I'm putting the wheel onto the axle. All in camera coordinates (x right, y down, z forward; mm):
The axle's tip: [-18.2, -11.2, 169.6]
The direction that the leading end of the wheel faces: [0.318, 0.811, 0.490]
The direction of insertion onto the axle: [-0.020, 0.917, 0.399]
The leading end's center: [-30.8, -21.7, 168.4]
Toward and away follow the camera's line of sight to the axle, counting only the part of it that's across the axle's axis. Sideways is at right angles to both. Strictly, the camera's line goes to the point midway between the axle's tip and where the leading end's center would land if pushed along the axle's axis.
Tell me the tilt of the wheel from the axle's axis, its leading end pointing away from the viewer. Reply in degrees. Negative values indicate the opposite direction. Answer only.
5
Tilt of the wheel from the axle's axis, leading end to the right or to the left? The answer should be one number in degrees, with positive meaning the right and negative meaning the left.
21
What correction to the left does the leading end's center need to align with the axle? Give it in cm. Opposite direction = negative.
-1.2
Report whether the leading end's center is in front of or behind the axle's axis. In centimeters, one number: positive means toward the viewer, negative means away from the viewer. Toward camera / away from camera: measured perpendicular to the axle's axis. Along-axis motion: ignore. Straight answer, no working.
-0.5
